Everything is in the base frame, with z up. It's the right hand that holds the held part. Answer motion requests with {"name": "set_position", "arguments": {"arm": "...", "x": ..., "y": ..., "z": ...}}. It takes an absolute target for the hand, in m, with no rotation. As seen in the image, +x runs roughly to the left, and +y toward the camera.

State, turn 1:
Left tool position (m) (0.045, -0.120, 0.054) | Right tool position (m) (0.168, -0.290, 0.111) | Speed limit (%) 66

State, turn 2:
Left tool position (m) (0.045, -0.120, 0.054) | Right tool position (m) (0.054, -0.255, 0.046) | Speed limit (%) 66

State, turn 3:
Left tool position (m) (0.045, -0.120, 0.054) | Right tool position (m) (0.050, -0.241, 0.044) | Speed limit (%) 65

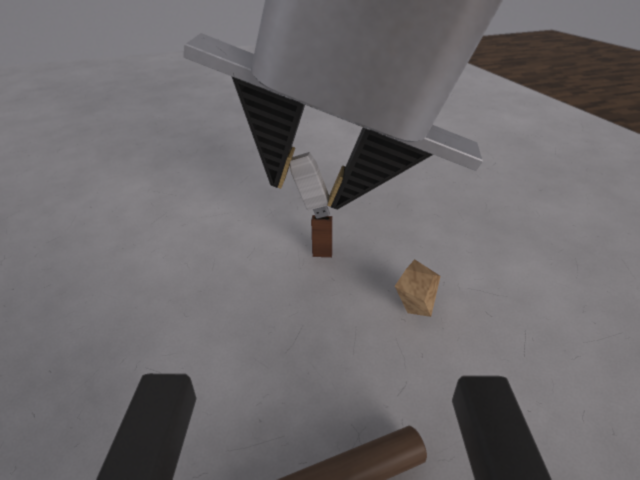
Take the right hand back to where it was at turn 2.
{"name": "set_position", "arguments": {"arm": "right", "x": 0.054, "y": -0.255, "z": 0.046}}
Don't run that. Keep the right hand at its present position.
{"name": "set_position", "arguments": {"arm": "right", "x": 0.050, "y": -0.241, "z": 0.044}}
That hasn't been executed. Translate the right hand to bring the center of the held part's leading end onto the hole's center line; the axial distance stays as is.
{"name": "set_position", "arguments": {"arm": "right", "x": 0.051, "y": -0.246, "z": 0.044}}
